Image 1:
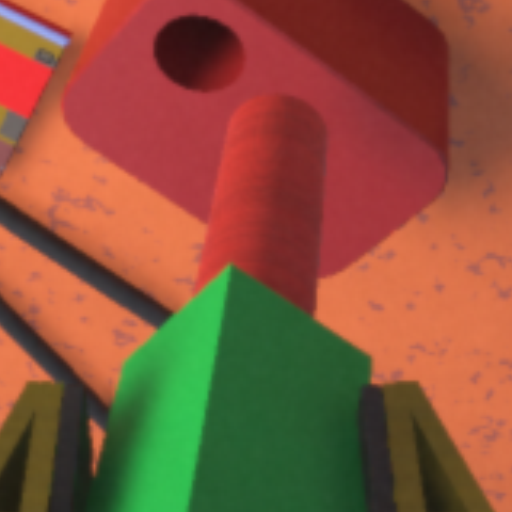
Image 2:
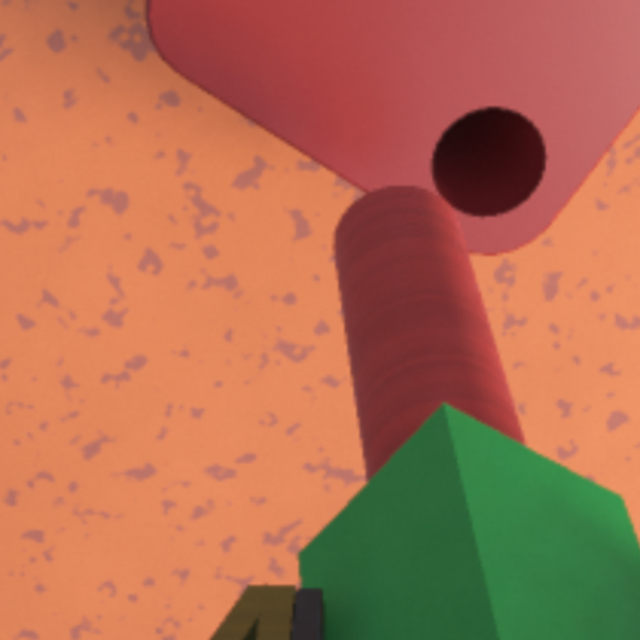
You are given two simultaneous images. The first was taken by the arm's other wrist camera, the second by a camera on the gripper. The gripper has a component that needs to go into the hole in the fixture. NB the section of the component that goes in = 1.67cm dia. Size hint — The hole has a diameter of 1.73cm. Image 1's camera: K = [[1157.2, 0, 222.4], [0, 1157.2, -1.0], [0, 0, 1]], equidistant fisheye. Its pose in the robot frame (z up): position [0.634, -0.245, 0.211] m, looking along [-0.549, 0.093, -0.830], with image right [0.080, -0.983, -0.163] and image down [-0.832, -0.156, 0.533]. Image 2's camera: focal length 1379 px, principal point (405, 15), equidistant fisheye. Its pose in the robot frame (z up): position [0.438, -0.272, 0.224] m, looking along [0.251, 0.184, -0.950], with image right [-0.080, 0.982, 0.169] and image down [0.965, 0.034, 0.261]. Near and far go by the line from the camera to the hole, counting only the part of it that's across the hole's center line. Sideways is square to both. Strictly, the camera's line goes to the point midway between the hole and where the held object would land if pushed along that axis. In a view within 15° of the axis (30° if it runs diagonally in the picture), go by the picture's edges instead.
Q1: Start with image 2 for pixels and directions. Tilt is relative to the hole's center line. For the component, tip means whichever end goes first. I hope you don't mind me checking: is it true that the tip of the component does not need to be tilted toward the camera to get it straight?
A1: Yes
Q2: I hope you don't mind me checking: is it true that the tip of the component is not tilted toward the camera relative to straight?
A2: No
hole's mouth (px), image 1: (199, 54)
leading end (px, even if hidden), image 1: (278, 130)
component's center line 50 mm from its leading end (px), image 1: (250, 330)
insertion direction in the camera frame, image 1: [0.16, -0.53, 0.83]
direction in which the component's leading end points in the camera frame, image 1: [0.11, -0.43, 0.90]
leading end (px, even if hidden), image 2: (395, 233)
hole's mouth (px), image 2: (489, 162)
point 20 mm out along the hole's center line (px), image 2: (523, 217)
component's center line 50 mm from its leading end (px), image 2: (452, 488)
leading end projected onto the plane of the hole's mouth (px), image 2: (372, 175)
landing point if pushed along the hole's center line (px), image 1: (292, 59)
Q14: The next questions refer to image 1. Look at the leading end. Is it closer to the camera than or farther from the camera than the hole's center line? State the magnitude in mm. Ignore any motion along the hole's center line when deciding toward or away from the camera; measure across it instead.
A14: closer, 4.1 mm
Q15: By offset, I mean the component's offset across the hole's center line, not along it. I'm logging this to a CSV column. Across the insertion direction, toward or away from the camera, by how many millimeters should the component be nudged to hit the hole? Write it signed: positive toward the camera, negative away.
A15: -4.1
